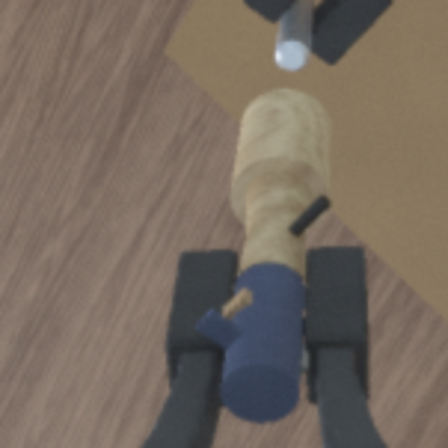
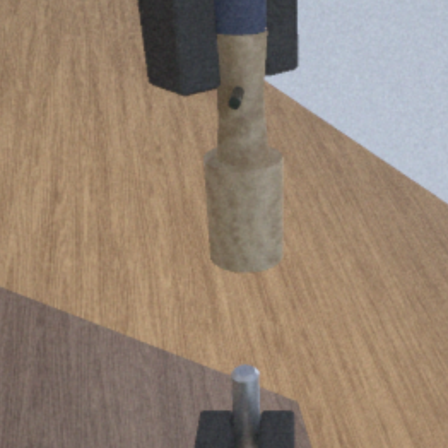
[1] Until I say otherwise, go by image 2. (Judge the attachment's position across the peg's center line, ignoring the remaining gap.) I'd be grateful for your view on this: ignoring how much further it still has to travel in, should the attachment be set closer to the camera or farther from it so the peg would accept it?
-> farther
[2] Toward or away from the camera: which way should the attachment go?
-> Away from the camera
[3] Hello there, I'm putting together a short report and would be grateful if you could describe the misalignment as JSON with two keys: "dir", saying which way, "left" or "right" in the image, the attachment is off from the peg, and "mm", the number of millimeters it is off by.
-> {"dir": "right", "mm": 1.1}
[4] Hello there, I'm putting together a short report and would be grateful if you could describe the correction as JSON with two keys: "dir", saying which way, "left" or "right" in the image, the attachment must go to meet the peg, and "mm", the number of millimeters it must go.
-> {"dir": "left", "mm": 1.1}
